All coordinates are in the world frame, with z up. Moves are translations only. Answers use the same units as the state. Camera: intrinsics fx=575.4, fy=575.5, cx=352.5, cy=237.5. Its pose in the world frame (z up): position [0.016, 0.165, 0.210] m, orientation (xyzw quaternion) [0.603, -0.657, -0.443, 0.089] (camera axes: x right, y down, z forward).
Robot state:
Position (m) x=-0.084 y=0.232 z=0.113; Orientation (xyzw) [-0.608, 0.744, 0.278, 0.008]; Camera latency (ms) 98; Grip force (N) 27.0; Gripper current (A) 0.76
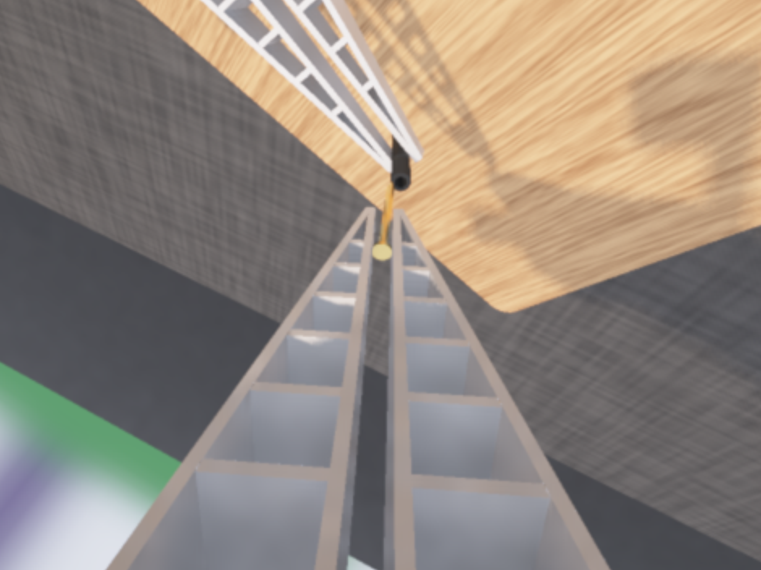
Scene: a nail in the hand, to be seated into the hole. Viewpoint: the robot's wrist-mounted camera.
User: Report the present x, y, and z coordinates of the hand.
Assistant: x=-0.084 y=0.232 z=0.113
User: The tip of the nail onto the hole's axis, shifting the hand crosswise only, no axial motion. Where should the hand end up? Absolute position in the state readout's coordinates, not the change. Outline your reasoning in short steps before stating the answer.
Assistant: Now at x=-0.084 y=0.232 z=0.113
Move by x=-0.001 y=-0.002 z=-0.001
x: -0.084 - 0.001 = -0.085
y: 0.232 - 0.002 = 0.230
z: 0.113 - 0.001 = 0.112
So: x=-0.085 y=0.230 z=0.112
